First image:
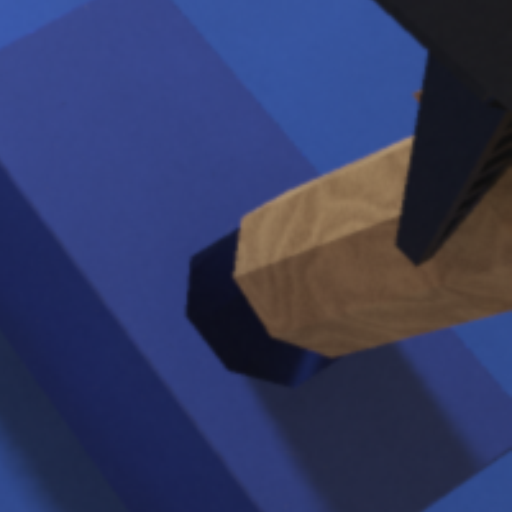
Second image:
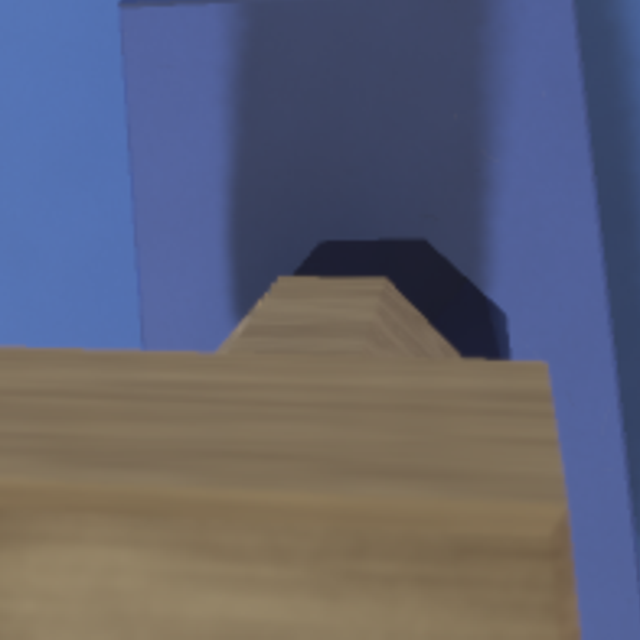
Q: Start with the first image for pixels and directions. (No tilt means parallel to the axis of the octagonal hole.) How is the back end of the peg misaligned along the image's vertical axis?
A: Tilted down
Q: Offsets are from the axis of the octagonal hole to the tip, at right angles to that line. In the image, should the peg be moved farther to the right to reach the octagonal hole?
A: No
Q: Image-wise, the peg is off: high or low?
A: High
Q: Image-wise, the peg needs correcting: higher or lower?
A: Lower
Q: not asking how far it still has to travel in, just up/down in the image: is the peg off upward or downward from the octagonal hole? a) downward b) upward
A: b
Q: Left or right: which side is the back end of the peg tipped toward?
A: Right
